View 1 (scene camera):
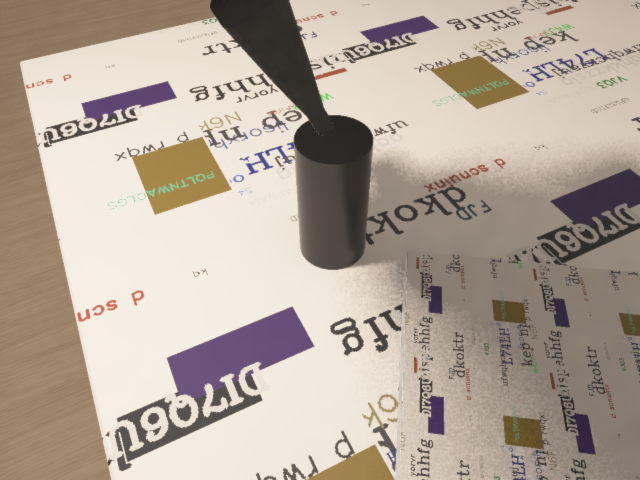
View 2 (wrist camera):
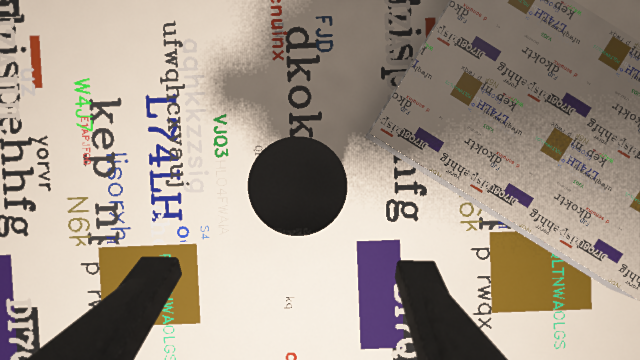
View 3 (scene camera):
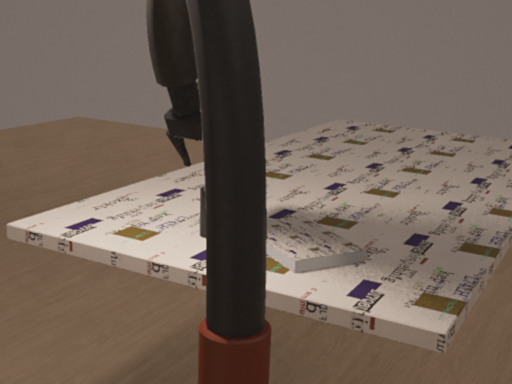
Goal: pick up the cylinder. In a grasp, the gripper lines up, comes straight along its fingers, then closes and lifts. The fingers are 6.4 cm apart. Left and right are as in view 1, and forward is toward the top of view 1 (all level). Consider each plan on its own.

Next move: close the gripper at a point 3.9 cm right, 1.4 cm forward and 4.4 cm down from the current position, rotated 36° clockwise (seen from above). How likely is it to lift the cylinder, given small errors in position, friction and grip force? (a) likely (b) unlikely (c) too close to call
b

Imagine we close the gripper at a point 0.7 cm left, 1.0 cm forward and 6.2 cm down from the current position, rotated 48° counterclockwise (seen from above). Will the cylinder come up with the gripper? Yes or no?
No

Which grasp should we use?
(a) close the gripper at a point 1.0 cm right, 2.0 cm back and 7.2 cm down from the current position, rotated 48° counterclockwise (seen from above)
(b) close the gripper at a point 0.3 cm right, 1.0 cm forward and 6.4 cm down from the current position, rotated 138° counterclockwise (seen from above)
(b)
